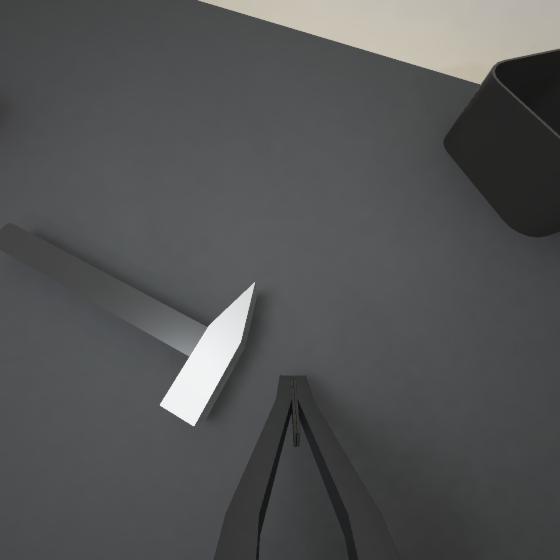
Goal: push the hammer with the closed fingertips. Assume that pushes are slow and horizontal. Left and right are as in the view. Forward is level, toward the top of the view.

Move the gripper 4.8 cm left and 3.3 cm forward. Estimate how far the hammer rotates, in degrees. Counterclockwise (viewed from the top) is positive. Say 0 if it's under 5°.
17

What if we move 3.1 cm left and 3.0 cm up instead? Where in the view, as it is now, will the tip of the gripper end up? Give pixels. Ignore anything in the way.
(238, 381)

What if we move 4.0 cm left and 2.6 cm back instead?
(228, 427)

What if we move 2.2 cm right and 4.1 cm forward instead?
(322, 320)

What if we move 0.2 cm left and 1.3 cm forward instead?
(289, 360)

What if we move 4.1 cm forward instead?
(291, 319)
